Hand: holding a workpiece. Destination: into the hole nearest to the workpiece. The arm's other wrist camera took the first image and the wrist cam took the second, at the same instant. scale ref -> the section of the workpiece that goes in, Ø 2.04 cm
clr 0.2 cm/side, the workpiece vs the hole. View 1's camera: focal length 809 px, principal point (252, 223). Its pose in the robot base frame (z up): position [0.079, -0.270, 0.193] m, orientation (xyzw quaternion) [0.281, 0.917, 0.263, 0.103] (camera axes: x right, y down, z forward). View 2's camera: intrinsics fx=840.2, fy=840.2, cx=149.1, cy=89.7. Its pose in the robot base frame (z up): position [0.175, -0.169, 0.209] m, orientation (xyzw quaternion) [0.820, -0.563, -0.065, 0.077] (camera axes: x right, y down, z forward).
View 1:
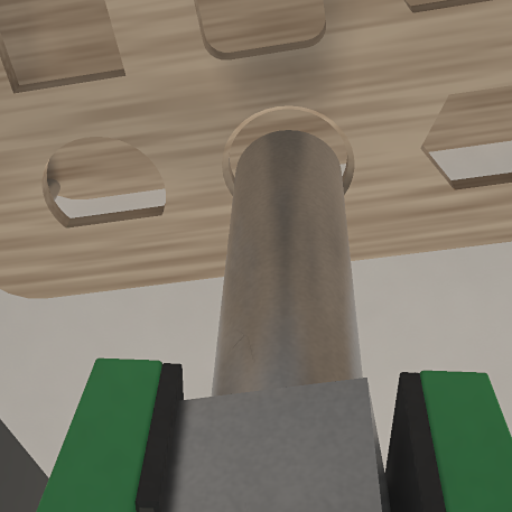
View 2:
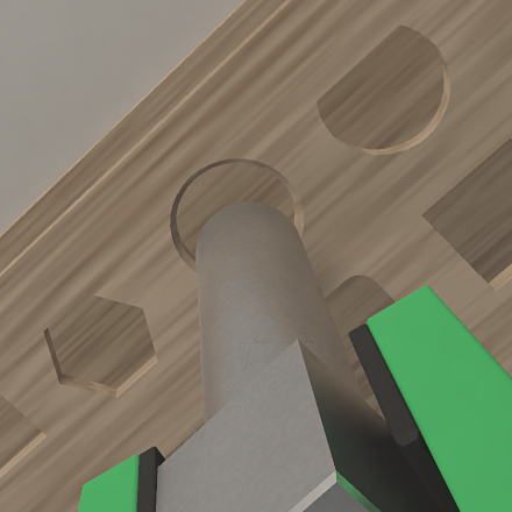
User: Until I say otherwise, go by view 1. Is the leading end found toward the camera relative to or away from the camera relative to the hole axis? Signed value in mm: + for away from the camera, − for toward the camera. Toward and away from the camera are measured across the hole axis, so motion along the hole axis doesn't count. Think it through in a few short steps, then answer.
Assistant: View 1: leading end at (288, 177), hole at (287, 166)
View 2: leading end at (249, 252), hole at (236, 222)
Let g be the gap along the axis, d the offset away from view 1's camera, and s the offset to the right in view 1
s ≈ 0.1 mm
In view 1 it looks 2.0 mm out along the axis: 0.48 g + 0.88 d = 2.0
In view 2 it looks 6.0 mm out along the axis: 0.36 g - 0.87 d + 0.35 s = 6.0
Solving: g = 9.5 mm, d = -2.9 mm
So: -2.9
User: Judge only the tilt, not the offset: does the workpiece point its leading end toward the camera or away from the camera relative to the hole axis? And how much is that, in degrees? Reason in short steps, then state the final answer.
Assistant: Leading end at (288, 177)
50 mm back along its center line: (287, 359)
If it were straight, that would be at (287, 353)
The difference has a component of 6.4 px away from the camera
At about 5.36 px/mm, that's 6.4 / 5.36 = 1.2 mm
Its rear end leans asin(1.2 / 50) = 1° that way, so its leading end points toward the camera
So: 1° toward
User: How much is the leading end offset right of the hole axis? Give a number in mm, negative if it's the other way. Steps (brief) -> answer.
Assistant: Leading end at (288, 177), hole at (287, 166)
Gap along the axis ≈ 9.5 mm
Pushed straight in, it lands at (288, 154)
Its miss has a component of 0.5 px right
Scale that way ≈ 4.94 px/mm
Offset = 0.5 / 4.94 = 0.1 mm
So: +0.1
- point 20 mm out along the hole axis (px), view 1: (287, 219)
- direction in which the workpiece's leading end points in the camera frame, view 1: [0.04, -0.56, 0.83]
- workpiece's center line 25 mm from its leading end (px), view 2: (261, 310)
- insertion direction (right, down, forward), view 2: [0.02, -0.20, 0.98]
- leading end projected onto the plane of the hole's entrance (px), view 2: (244, 234)
